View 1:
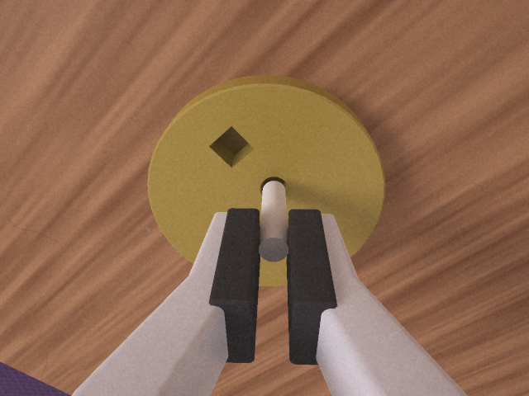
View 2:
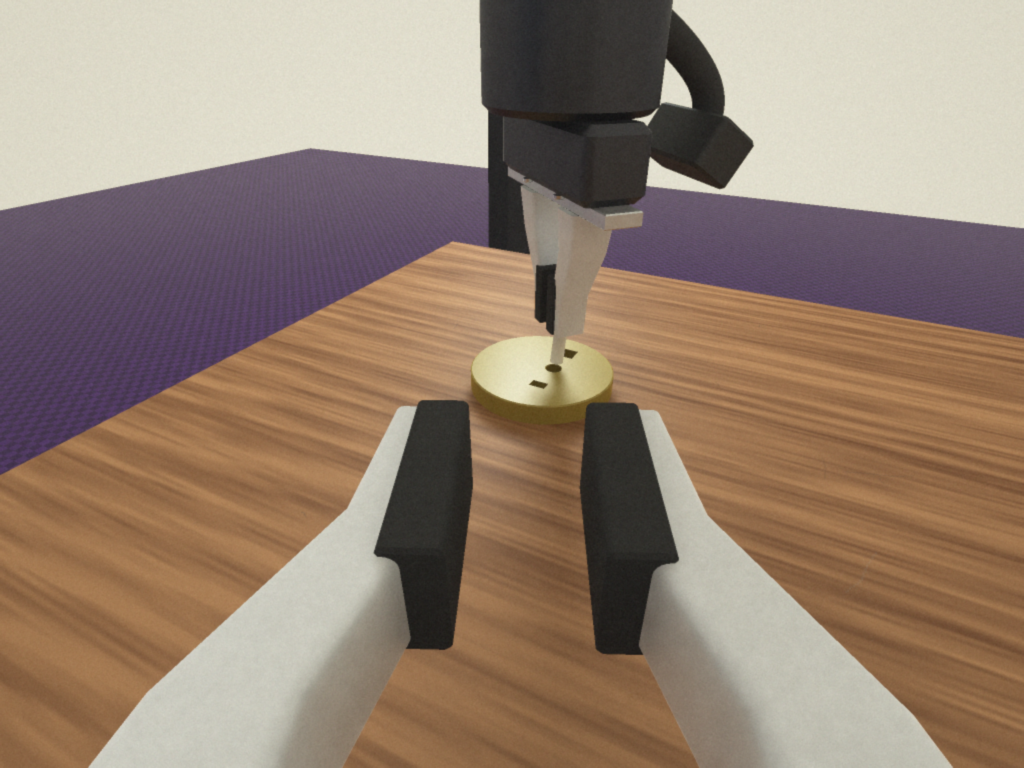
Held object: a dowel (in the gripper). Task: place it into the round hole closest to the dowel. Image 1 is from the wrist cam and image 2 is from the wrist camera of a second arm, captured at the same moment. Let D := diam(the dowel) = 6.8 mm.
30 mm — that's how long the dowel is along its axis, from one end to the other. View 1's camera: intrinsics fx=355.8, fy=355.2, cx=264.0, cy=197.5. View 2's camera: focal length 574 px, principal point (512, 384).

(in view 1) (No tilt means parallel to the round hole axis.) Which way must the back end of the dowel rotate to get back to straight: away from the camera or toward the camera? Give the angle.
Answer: Away from the camera, 4°
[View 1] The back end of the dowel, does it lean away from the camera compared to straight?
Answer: No
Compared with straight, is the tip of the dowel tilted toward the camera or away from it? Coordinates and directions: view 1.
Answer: The tip is tilted 4° away from the camera.
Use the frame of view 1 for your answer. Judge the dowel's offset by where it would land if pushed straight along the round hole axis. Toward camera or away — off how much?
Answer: 1.5 mm toward the camera.
